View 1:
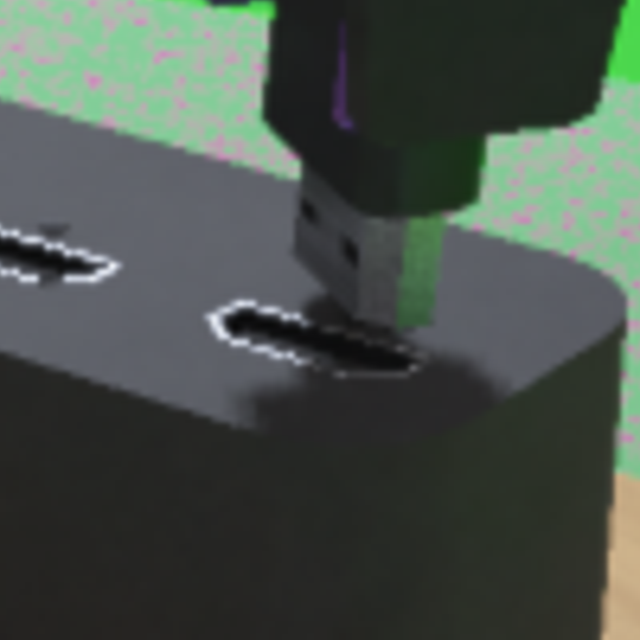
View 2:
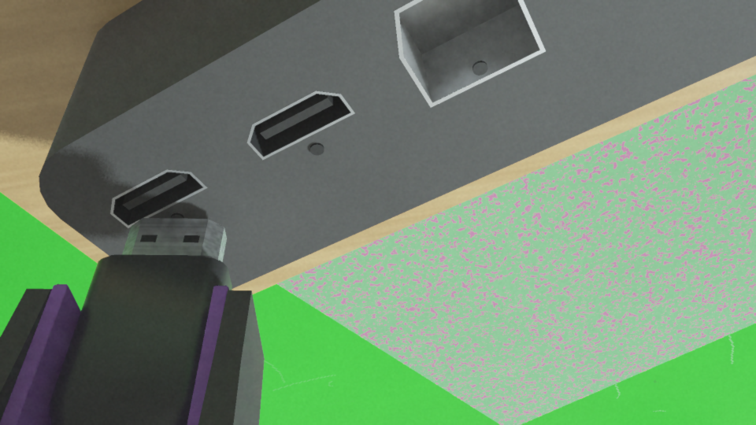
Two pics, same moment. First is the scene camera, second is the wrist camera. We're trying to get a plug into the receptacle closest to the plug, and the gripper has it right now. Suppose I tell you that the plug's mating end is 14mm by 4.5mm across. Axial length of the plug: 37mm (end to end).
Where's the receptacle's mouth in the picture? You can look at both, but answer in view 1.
[311, 344]

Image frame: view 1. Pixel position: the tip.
[353, 286]

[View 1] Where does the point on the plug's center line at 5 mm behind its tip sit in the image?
[361, 218]

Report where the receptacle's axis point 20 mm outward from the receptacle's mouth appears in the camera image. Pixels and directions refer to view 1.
[323, 57]

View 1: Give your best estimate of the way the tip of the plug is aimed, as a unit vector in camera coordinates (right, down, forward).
[-0.10, 0.86, 0.49]

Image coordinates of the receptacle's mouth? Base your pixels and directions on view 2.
[153, 196]

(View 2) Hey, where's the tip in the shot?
[178, 227]

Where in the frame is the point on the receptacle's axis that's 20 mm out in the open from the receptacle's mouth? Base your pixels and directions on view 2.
[129, 302]

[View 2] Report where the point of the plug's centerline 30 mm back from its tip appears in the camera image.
[132, 409]

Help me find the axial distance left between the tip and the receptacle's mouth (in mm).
2.2 mm

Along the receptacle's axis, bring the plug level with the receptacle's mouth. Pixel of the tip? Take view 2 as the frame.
[180, 217]

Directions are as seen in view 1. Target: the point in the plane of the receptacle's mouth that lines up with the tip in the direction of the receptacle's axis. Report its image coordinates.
[351, 316]

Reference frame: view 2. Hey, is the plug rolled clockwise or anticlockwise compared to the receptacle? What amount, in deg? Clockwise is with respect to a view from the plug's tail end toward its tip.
Clockwise, 30 degrees

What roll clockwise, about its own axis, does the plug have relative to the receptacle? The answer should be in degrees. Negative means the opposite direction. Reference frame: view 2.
30

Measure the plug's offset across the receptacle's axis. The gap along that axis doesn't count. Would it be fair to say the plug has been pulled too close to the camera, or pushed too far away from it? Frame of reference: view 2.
pushed

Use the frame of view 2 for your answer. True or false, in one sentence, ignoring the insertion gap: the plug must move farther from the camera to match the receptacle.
False, it must not move farther from the camera.

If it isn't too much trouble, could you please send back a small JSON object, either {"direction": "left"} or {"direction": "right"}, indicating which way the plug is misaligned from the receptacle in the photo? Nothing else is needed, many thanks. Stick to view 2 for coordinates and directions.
{"direction": "right"}

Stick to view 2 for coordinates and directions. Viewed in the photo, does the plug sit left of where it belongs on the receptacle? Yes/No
No

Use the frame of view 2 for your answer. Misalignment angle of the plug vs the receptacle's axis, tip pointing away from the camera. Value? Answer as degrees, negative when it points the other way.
-3

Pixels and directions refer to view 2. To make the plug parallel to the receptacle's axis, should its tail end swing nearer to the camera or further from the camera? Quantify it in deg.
Nearer, 3 degrees

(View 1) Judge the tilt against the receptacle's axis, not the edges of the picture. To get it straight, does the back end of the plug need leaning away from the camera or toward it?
Away from the camera
